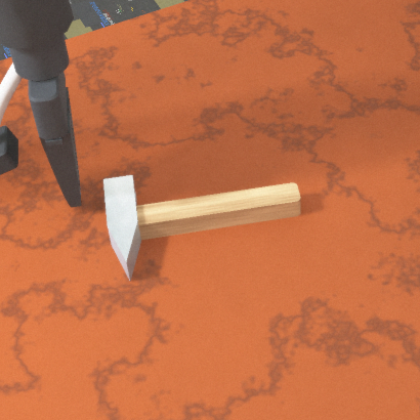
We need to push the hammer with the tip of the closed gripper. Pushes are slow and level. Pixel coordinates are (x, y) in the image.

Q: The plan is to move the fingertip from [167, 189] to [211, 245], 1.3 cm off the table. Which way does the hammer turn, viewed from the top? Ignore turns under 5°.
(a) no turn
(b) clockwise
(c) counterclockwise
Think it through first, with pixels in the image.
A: In the image, it goes mostly down.
The center of mass is at [131, 218].
The push's line passes right of the center of mass.
Pushing down, right of the center of mass, turns it clockwise.
Answer: b
